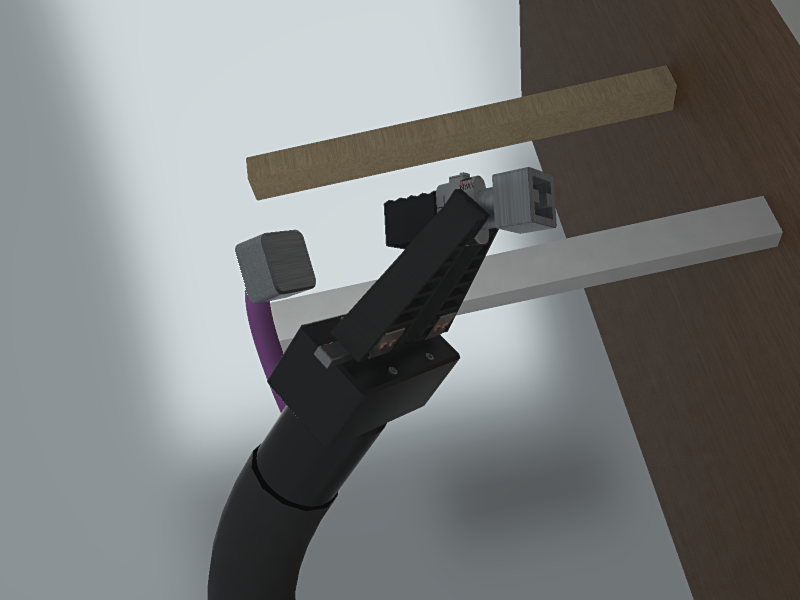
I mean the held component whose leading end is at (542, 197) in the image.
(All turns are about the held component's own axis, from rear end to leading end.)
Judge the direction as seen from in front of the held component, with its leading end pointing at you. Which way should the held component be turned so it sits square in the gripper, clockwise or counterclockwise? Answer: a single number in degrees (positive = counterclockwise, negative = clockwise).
+11

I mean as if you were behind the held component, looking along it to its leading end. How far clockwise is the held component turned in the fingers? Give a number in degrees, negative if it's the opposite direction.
-11

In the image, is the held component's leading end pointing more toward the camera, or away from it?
Toward
